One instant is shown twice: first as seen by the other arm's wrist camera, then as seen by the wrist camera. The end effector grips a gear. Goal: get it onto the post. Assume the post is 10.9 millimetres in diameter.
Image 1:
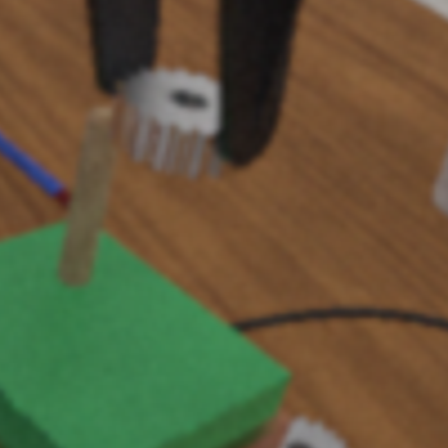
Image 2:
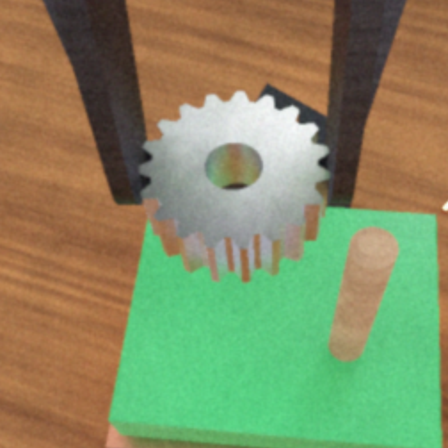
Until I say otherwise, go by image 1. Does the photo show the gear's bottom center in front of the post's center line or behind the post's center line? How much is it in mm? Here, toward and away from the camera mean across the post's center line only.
22 mm in front

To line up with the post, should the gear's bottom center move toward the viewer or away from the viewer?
Away

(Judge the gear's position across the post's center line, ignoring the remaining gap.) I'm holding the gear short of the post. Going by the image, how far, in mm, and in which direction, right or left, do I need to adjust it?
21 mm, left

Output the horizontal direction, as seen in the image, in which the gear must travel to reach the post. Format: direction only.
left

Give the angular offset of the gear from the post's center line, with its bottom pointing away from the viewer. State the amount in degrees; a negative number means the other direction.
0.0
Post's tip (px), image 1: (107, 112)
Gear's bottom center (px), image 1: (178, 144)
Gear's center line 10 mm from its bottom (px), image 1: (186, 110)
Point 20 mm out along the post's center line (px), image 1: (119, 48)
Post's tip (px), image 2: (375, 243)
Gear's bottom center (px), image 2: (237, 205)
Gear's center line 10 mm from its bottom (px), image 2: (234, 175)
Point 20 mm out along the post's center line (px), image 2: (391, 187)
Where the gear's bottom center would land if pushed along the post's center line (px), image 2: (238, 220)
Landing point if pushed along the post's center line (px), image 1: (173, 163)
